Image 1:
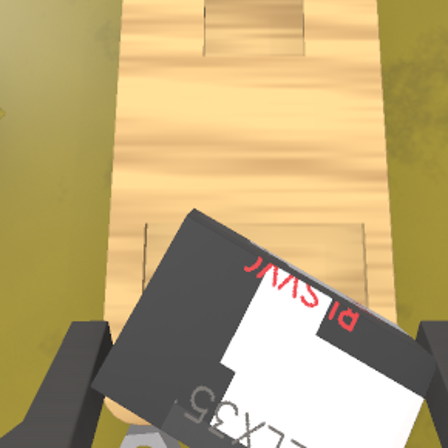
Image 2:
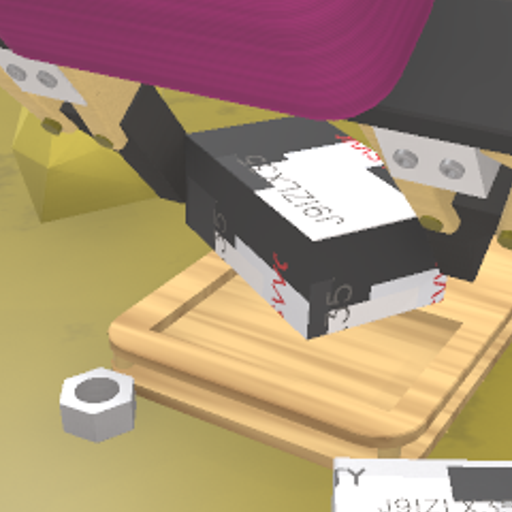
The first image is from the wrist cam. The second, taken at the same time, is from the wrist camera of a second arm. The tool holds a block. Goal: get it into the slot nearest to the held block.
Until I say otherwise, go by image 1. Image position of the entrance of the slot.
(255, 301)
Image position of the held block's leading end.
(259, 333)
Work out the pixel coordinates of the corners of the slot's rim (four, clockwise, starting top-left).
(144, 223), (364, 223), (372, 385), (137, 385)
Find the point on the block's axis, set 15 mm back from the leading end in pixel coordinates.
(265, 357)
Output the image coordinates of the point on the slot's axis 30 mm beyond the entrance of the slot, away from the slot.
(257, 338)
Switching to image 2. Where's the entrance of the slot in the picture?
(307, 326)
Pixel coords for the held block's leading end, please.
(307, 260)
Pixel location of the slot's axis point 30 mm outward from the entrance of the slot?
(310, 215)
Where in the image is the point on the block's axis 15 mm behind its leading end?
(311, 202)
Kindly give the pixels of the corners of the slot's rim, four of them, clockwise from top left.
(148, 329), (243, 258), (463, 322), (389, 412)
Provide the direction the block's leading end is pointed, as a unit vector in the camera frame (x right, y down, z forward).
[-0.05, 0.82, 0.57]
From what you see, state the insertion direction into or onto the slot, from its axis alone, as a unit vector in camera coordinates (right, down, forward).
[-0.01, 0.83, 0.56]
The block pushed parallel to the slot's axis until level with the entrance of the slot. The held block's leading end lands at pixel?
(305, 330)
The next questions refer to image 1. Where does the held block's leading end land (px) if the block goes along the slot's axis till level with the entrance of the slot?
(257, 310)
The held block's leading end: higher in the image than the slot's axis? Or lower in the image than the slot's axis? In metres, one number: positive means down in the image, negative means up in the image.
0.0022
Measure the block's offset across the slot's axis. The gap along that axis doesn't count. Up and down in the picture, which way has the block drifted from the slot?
Down
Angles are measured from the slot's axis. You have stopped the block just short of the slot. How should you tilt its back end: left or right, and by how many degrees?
Left, 2.7°
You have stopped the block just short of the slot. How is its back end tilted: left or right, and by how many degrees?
Right, 2.7°
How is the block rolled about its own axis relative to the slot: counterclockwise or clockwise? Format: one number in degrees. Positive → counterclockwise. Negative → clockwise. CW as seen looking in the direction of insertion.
-29.0
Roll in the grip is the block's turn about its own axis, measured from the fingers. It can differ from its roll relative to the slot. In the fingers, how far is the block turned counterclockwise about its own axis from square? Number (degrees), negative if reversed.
-29.0
